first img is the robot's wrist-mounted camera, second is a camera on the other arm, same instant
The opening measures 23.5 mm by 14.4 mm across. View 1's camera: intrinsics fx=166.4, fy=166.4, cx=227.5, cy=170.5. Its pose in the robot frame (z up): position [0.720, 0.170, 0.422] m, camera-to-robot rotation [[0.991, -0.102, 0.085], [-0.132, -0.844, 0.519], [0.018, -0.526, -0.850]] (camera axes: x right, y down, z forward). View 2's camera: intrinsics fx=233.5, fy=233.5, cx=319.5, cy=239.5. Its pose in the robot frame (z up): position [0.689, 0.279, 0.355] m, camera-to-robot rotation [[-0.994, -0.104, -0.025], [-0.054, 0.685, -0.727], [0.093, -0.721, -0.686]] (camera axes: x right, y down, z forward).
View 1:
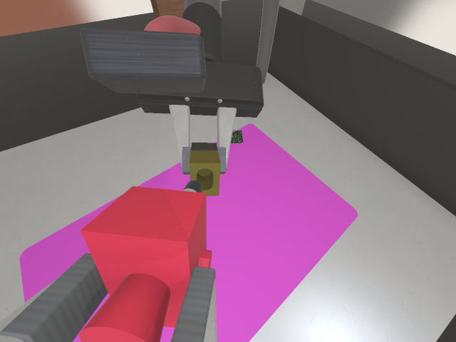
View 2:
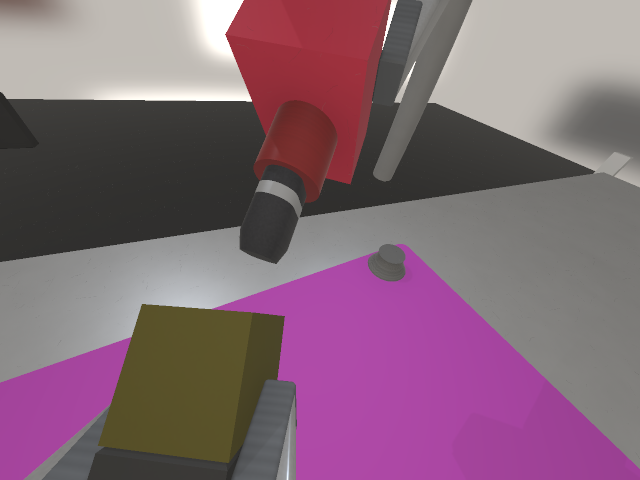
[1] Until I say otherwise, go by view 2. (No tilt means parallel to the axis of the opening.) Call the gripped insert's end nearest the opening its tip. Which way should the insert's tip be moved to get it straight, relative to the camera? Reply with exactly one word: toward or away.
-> toward

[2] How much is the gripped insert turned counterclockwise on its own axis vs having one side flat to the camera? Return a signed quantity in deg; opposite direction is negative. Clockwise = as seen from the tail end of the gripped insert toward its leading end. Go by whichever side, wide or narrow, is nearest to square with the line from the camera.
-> -20

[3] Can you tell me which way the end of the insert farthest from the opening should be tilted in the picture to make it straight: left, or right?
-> Left

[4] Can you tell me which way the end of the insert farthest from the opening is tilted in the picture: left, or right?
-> Right

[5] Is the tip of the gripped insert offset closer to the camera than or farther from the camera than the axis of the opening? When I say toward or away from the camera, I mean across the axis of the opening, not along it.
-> closer

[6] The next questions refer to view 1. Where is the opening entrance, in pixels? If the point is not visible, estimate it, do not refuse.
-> [205, 180]

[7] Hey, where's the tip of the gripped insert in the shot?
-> [196, 189]

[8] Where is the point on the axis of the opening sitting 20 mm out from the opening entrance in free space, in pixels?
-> [205, 194]

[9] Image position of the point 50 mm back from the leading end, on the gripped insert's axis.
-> [172, 237]

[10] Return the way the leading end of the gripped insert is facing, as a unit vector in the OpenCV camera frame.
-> [0.09, -0.43, 0.90]

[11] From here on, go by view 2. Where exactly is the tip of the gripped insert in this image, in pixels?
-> [259, 256]

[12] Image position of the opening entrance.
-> [229, 311]

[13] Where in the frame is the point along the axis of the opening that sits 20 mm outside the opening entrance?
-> [241, 248]

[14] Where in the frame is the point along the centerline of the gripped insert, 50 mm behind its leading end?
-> [309, 126]

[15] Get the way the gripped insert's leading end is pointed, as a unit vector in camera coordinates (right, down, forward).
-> [-0.30, 0.93, -0.23]

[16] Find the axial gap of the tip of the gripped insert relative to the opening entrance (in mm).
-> 17 mm

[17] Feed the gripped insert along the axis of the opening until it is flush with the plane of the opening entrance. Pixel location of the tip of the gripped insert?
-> [250, 312]

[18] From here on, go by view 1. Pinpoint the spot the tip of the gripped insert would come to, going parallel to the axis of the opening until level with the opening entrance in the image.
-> [196, 178]
